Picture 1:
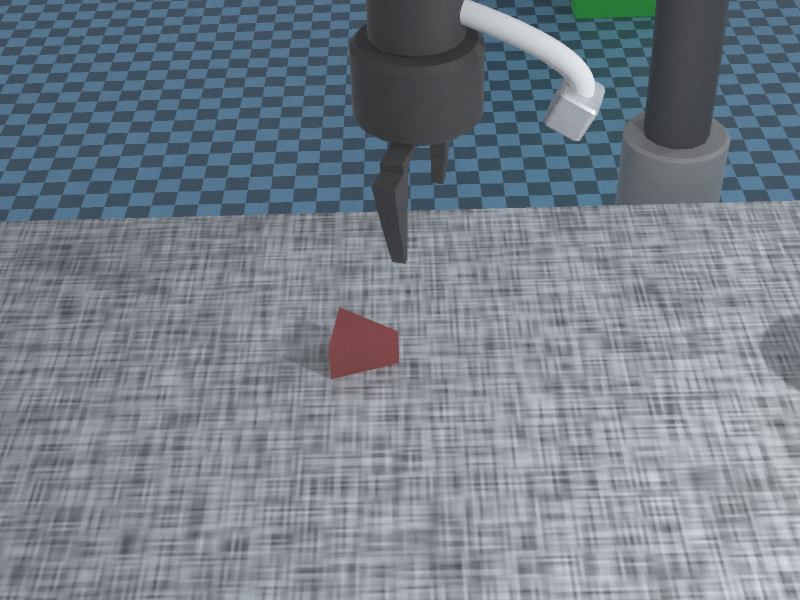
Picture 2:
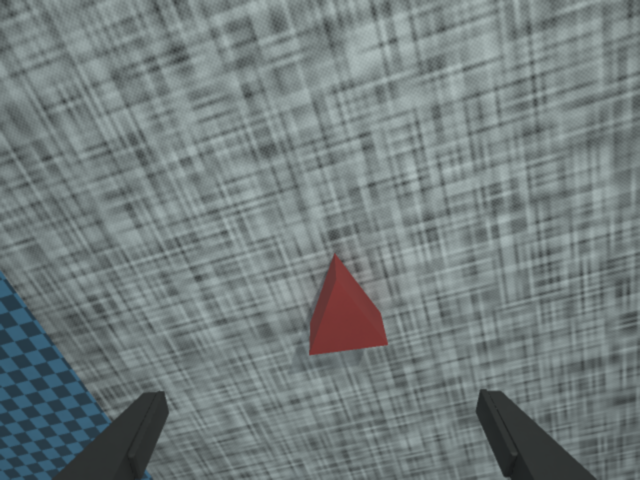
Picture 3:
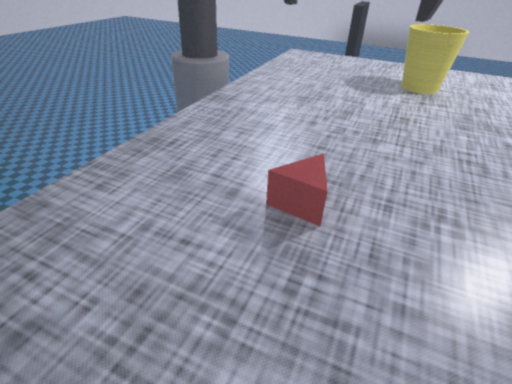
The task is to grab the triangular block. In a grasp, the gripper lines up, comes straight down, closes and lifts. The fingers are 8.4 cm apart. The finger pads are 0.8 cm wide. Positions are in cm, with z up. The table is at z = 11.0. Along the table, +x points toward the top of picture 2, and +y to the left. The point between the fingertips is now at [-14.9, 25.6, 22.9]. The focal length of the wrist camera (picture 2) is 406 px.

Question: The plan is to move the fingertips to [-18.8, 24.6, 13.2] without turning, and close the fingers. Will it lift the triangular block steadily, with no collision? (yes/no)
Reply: yes

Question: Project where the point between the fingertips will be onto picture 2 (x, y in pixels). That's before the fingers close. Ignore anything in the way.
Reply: [339, 313]

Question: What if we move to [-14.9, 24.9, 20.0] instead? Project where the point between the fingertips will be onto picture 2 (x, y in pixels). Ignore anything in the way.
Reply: [342, 333]

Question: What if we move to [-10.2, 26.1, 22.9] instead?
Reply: [299, 246]

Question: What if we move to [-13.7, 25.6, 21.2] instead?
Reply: [321, 327]
